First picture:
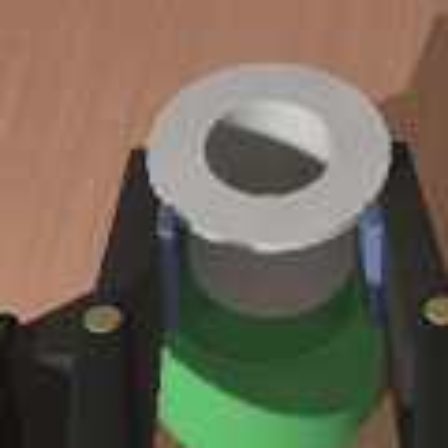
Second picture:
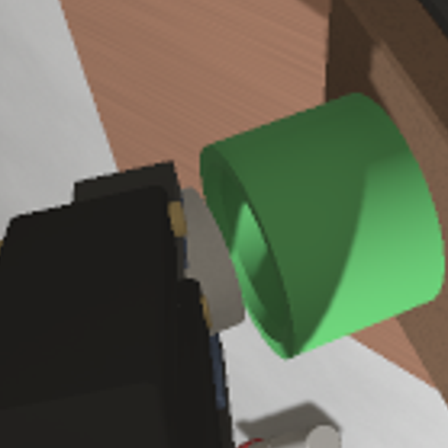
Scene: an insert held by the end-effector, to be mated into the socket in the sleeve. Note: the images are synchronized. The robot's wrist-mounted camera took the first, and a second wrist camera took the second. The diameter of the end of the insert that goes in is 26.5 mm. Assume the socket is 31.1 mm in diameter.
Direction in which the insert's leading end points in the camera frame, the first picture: [0.00, 0.67, 0.74]
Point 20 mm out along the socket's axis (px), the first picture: (257, 192)
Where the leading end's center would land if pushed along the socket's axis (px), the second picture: (242, 244)
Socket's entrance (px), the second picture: (244, 253)
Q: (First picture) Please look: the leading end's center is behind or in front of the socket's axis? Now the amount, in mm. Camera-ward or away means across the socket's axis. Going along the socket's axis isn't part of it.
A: Behind, 0.1 mm
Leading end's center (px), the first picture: (271, 250)
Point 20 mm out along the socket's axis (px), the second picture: (142, 292)
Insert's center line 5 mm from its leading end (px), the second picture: (188, 265)
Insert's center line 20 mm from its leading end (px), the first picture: (269, 167)
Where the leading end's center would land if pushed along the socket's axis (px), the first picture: (271, 271)
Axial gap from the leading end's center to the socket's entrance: 5.6 mm
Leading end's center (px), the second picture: (214, 255)
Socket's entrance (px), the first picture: (260, 272)
